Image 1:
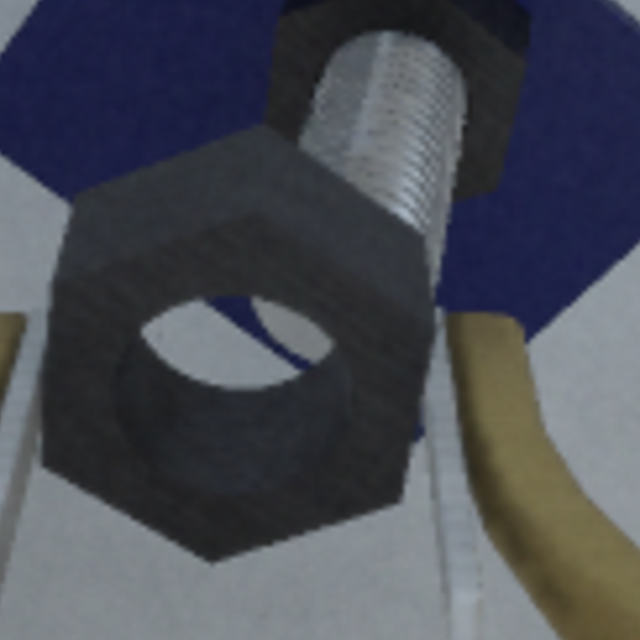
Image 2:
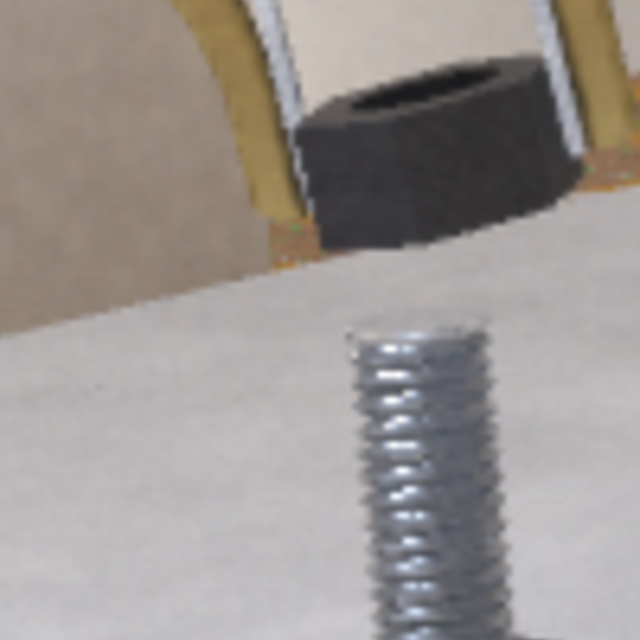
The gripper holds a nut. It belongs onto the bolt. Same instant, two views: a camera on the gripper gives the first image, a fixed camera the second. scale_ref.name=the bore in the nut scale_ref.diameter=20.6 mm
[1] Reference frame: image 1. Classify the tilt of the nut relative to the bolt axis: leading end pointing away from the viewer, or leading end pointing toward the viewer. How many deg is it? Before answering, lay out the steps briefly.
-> Leading end at (240, 298)
10 mm back along its center line: (236, 355)
If it were straight, that would be at (218, 357)
The difference has a component of 5.8 px toward the viewer
At about 9.01 px/mm, that's 5.8 / 9.01 = 0.6 mm
Its tail end leans asin(0.6 / 10) = 3° that way, so its leading end points away from the viewer
So: 3° away

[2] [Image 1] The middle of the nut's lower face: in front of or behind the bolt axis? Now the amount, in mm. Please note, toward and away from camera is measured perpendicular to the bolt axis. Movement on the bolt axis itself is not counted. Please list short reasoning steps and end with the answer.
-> Image 1: leading end at (240, 298), bolt at (339, 295)
Image 2: leading end at (455, 214), bolt at (417, 320)
Let g be the gap along the axis, d the offset away from image 1's camera, and s the offset to the right in image 1
s ≈ -9.3 mm
In image 1 it looks 2.7 mm out along the axis: 0.54 g + 0.84 d + 0.04 s = 2.7
In image 2 it looks 13.3 mm out along the axis: 0.98 g + 0.17 d + 0.07 s = 13.3
Solving: g = 15.3 mm, d = -6.2 mm
So: 6.2 mm in front

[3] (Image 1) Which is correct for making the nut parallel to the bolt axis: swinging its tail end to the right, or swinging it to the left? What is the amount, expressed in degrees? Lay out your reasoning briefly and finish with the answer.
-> Leading end at (240, 298)
10 mm back along its center line: (236, 355)
If it were straight, that would be at (218, 357)
The difference has a component of 16.3 px to the right
At about 11.23 px/mm, that's 16.3 / 11.23 = 1.5 mm
Its tail end leans asin(1.5 / 10) = 9° that way, so its leading end points to the left
So: 9° left

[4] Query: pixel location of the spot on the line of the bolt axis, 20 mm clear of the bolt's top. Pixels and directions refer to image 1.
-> (309, 405)

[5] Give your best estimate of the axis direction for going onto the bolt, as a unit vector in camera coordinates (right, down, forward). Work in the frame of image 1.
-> [0.16, -0.53, 0.83]

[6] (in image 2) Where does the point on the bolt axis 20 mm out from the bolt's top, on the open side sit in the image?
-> (404, 172)

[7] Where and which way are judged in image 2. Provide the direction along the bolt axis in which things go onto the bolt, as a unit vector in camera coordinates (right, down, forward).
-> [0.08, 0.99, 0.13]

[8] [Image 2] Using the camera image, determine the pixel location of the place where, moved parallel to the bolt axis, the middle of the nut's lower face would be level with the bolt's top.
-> (465, 329)

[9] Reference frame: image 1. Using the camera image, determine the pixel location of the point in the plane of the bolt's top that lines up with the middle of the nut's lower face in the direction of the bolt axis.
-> (268, 220)

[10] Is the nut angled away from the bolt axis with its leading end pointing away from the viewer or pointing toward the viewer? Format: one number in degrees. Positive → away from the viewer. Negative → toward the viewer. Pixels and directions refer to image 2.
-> 0
